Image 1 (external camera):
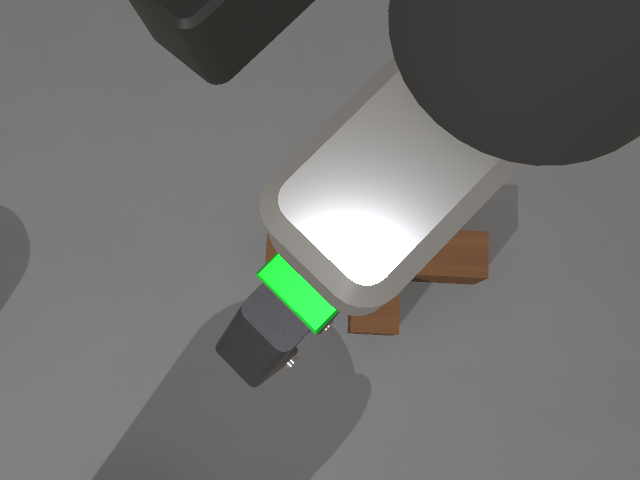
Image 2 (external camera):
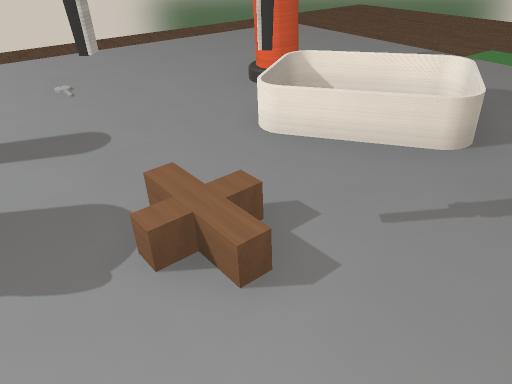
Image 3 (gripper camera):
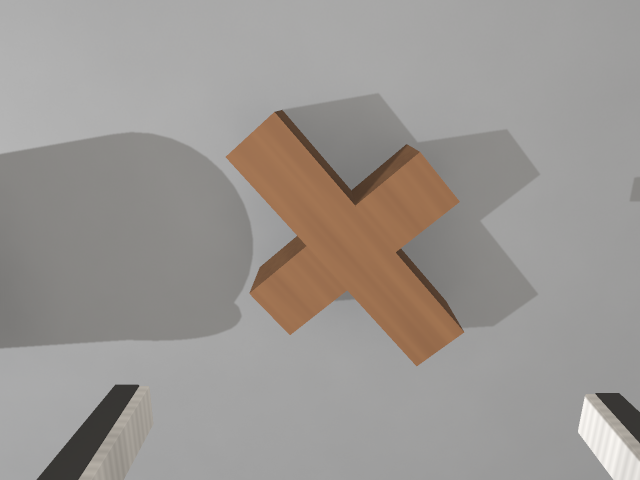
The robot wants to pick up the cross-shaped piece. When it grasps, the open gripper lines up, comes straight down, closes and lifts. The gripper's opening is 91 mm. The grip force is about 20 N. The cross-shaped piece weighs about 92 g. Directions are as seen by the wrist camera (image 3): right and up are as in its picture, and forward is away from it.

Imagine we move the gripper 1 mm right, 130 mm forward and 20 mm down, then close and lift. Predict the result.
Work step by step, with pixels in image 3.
Open fingertips: (248, 352) and (435, 355)
Their height above the table: 10 mm
Way in: clear.
Between the pads: nothing. They close 2 mm to the side of it.
Answer: The fingers miss it, and close on air.

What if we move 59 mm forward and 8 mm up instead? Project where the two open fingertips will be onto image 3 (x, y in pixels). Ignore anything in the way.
(213, 320) and (484, 324)

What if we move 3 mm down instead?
(152, 416) and (580, 424)

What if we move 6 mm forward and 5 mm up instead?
(162, 371) and (564, 378)

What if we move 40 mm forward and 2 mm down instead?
(199, 365) and (506, 371)

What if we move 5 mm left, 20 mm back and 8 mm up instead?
(80, 401) and (615, 410)
